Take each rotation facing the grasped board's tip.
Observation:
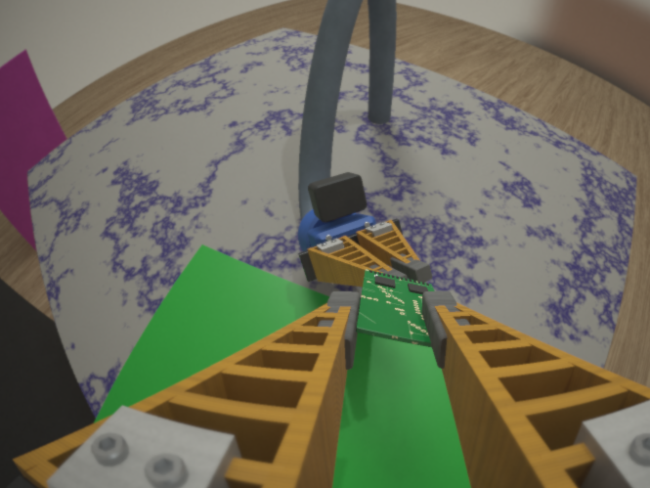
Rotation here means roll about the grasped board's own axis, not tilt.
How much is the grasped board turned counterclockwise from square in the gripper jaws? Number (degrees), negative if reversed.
14
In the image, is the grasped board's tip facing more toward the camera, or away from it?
away
